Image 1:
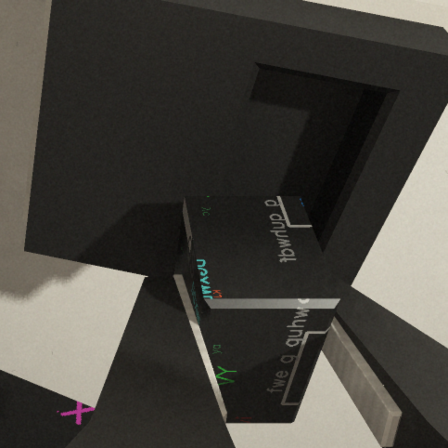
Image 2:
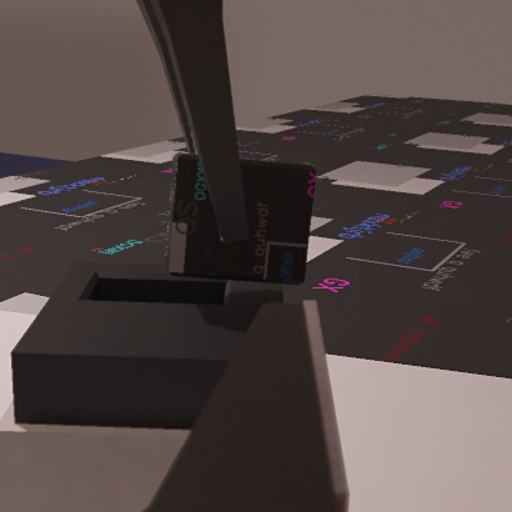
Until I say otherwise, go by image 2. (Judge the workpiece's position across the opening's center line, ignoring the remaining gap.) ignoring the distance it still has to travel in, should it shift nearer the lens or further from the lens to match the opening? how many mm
further from the lens, 7 mm

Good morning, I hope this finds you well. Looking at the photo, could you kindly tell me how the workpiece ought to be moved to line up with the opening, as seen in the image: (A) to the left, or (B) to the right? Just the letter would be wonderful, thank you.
A

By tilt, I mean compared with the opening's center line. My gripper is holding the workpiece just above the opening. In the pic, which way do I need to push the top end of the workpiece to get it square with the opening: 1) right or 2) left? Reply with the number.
2

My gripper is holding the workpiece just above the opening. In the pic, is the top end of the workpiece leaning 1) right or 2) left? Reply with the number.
1

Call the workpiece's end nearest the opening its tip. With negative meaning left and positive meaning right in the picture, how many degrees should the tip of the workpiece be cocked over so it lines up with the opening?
4.1°

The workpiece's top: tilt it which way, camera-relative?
Toward the camera.

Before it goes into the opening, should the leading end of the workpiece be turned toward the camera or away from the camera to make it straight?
away

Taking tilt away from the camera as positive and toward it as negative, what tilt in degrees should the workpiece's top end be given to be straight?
-8.5°
